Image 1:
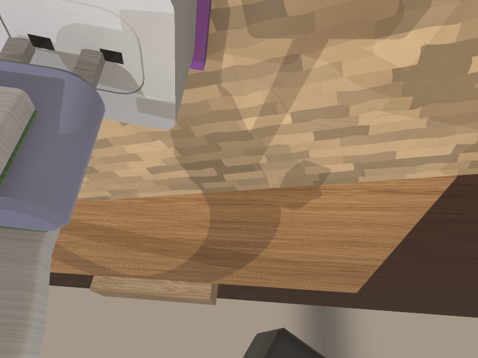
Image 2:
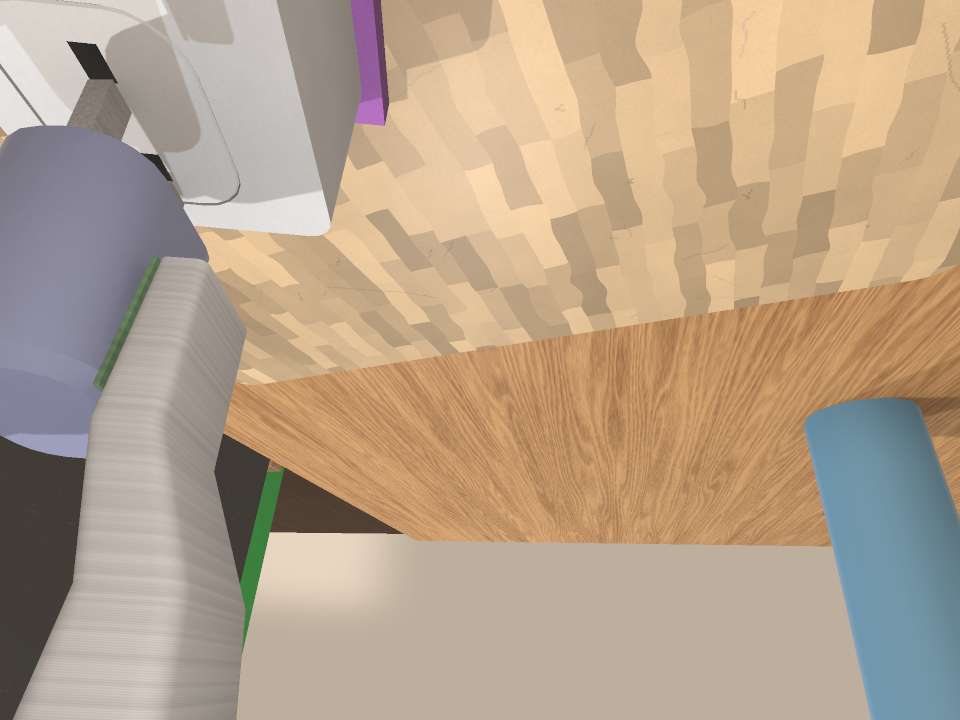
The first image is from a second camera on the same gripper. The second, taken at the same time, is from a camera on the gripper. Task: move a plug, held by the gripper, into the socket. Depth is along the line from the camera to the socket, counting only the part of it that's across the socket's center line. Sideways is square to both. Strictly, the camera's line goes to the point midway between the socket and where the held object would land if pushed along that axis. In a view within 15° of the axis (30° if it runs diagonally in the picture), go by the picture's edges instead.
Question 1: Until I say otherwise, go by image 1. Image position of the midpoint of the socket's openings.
(77, 49)

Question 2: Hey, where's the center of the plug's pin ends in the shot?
(59, 48)

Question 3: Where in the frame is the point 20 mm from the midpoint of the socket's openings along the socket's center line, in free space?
(52, 93)

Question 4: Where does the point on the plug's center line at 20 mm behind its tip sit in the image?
(37, 98)

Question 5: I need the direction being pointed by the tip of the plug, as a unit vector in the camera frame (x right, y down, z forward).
[0.09, -0.91, 0.41]

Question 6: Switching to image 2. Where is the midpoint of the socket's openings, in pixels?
(126, 120)

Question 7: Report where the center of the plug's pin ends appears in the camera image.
(142, 147)

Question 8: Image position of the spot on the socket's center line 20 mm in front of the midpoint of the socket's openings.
(83, 201)

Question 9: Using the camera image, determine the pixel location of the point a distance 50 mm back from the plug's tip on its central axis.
(61, 380)

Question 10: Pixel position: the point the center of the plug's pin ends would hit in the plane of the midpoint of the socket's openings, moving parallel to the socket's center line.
(143, 145)

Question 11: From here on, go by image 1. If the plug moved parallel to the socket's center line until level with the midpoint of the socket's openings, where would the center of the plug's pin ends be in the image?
(59, 47)

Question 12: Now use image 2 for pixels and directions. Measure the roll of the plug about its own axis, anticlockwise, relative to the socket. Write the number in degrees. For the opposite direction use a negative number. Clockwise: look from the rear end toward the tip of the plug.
1

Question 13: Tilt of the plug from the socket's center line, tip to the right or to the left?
Left

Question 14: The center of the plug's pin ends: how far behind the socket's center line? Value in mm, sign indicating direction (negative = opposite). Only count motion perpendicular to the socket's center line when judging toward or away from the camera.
3.9

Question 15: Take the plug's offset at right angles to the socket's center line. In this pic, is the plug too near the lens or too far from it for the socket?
Too far

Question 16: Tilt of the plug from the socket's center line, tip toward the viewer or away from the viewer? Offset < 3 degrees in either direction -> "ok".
Away
